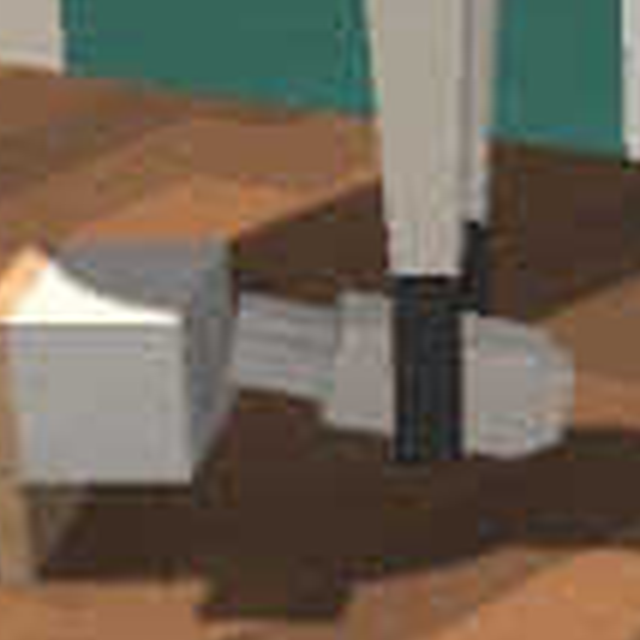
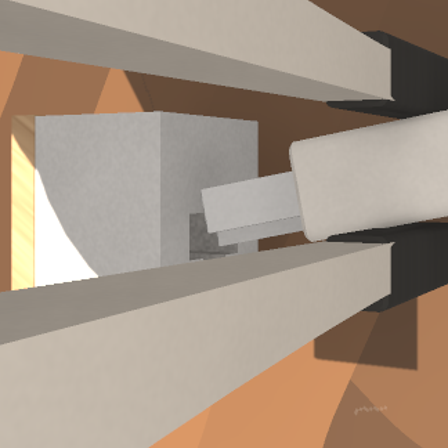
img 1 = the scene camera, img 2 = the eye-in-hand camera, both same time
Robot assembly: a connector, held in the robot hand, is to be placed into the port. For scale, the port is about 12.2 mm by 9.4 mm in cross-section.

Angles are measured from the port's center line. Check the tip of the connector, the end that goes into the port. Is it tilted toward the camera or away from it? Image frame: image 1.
Toward the camera
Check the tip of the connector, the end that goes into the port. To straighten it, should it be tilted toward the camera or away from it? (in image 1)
Away from it
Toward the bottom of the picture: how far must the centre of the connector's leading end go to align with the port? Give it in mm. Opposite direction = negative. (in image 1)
+4
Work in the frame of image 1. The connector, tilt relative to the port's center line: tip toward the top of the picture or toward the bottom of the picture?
Up
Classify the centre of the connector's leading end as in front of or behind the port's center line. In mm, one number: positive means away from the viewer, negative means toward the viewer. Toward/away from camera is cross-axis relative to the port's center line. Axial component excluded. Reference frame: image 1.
+3
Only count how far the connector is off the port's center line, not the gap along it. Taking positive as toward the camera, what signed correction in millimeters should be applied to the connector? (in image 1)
+3 mm
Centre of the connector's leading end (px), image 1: [230, 336]
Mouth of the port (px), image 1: [205, 367]
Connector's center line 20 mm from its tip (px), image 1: [364, 362]
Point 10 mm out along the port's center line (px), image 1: [272, 367]
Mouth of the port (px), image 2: [214, 234]
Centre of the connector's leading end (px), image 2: [218, 210]
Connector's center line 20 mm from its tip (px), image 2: [341, 186]
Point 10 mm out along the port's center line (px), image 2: [267, 236]
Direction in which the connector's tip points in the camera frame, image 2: [-0.97, 0.19, 0.12]
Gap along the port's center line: 3 mm
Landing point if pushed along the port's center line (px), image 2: [201, 210]
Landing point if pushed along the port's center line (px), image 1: [209, 336]
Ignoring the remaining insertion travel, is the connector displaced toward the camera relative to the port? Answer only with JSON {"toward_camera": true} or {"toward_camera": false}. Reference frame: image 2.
{"toward_camera": true}
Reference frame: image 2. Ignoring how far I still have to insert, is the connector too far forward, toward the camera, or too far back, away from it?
It's too far forward.
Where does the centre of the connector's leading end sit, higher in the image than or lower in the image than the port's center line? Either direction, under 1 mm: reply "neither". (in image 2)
Higher
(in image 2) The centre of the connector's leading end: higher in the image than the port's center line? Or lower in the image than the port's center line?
Higher
